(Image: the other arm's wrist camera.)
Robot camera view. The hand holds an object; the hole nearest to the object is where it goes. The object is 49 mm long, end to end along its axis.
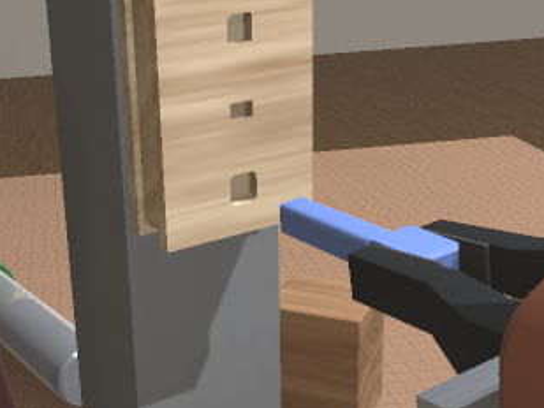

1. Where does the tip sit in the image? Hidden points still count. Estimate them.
(292, 214)
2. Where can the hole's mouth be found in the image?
(243, 188)
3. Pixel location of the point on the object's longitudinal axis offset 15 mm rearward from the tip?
(332, 231)
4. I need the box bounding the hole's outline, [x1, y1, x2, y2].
[229, 170, 257, 206]
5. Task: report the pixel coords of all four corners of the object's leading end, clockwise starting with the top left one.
(279, 205), (302, 197), (304, 223), (281, 231)
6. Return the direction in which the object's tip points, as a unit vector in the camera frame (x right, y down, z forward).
[-0.48, -0.24, 0.85]
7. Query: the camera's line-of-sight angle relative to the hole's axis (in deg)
38
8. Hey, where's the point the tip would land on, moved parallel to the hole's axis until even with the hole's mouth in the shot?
(233, 190)
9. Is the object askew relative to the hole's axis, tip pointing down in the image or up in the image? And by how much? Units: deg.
0 degrees
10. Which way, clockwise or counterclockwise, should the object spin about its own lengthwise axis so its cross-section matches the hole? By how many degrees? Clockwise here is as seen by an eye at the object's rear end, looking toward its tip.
4 degrees clockwise
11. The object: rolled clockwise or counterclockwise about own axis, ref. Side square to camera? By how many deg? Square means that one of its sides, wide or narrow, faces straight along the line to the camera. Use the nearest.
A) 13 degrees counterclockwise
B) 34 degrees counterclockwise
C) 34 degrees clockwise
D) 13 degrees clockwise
B
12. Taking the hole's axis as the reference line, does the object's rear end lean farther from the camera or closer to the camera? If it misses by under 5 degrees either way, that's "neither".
neither
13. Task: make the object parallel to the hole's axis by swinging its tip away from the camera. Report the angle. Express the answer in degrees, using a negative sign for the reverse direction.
0
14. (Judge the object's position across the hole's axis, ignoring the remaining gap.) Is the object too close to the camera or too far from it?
Too close
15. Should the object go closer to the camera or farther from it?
Farther
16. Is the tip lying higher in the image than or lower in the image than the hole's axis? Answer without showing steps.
Lower
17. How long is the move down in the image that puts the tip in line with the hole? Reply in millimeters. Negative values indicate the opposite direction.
-1.5
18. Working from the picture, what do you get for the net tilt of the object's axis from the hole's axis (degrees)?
0
